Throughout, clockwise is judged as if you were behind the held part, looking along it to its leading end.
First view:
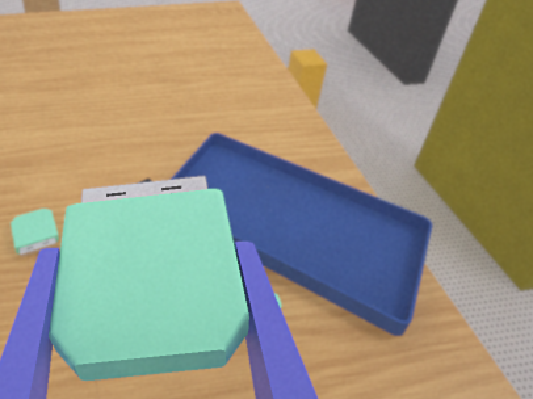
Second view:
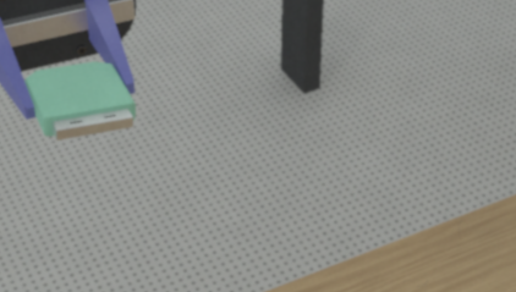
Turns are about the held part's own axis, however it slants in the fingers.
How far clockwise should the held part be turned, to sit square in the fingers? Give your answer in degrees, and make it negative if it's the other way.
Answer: 5.8
